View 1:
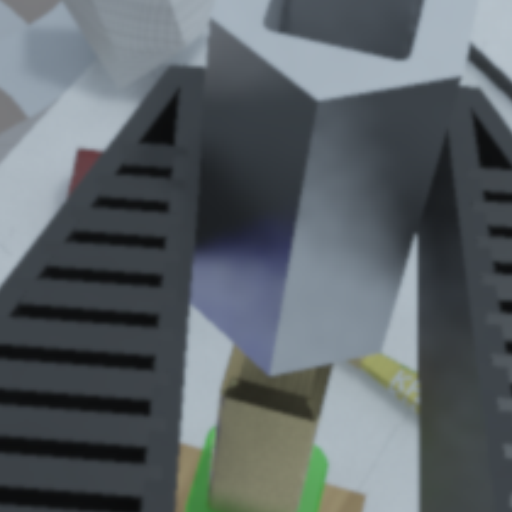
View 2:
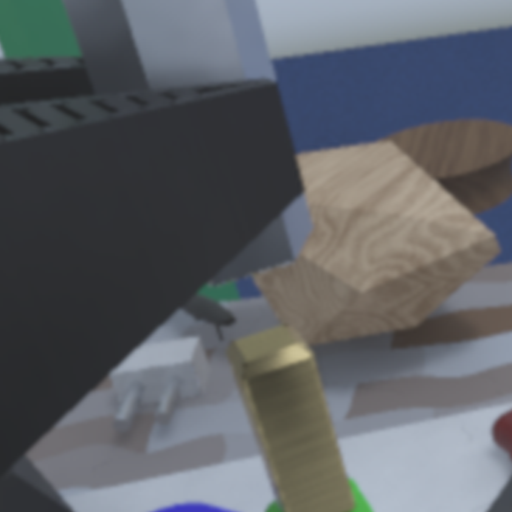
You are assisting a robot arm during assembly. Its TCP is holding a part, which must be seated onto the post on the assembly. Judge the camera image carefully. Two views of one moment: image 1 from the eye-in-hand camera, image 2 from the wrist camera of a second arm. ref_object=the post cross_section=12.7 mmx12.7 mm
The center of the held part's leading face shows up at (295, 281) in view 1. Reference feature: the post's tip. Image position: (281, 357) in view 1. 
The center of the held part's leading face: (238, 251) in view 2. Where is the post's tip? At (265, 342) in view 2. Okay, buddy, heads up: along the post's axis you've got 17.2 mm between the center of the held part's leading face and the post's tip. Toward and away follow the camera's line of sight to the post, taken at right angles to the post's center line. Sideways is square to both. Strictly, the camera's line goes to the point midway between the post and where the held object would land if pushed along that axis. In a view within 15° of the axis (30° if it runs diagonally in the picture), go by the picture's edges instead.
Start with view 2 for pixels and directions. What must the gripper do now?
It's lined up and straight, so slide it straight on.
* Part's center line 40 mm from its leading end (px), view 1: (339, 47)
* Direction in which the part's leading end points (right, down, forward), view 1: [-0.03, 0.63, 0.78]
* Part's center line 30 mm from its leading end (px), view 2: (182, 65)
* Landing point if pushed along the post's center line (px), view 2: (266, 342)
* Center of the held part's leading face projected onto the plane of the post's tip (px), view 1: (282, 356)
